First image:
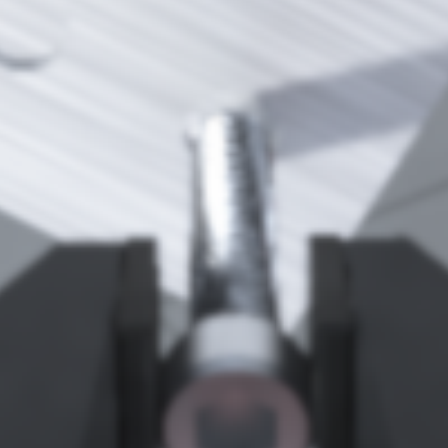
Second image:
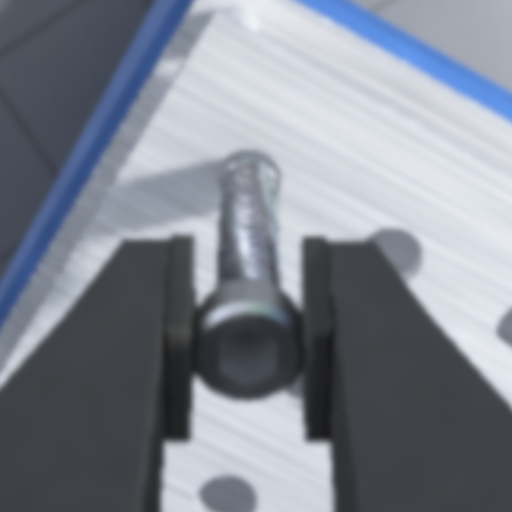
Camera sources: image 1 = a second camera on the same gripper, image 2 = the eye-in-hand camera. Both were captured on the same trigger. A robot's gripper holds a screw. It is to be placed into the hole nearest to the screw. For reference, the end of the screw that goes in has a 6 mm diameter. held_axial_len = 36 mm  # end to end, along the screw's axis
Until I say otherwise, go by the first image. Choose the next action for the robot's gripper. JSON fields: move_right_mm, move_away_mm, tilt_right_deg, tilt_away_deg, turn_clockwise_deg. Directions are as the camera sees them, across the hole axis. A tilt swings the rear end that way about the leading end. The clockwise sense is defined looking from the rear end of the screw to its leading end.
{"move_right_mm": 0.1, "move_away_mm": -0.1, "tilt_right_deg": 0, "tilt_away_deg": 0, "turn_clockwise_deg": 0}
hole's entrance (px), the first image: (231, 133)
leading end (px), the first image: (231, 144)
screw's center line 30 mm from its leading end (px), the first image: (235, 369)
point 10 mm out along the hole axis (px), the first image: (232, 197)
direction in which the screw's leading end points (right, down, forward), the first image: [0.01, -0.31, 0.95]
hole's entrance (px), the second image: (248, 180)
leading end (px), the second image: (248, 184)
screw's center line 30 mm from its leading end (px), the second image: (248, 319)
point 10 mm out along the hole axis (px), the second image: (248, 218)
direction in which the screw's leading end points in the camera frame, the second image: [0.00, -0.32, 0.95]
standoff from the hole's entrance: 1.6 mm
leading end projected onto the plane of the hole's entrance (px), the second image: (248, 179)
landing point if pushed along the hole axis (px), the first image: (231, 135)
